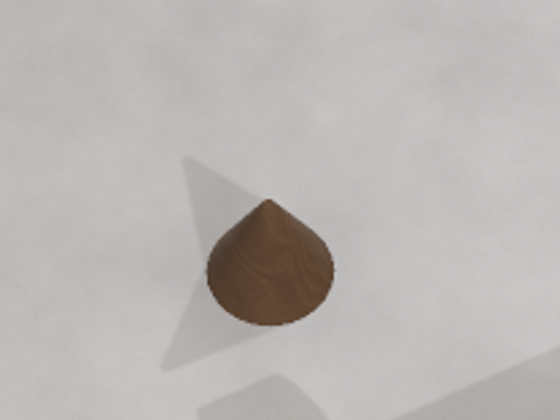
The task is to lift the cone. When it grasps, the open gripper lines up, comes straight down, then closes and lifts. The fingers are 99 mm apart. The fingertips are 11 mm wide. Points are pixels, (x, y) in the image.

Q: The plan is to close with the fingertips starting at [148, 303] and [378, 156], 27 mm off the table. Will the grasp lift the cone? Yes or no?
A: Yes
